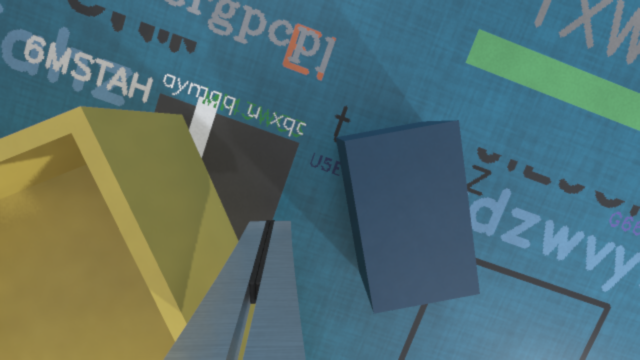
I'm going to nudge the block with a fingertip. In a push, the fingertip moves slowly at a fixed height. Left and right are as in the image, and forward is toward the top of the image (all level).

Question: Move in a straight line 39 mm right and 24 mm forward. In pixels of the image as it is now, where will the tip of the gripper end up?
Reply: (387, 155)

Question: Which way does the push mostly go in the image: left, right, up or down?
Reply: right

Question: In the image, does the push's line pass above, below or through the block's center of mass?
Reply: Above it

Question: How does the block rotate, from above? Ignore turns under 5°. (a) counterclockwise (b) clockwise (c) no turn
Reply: b
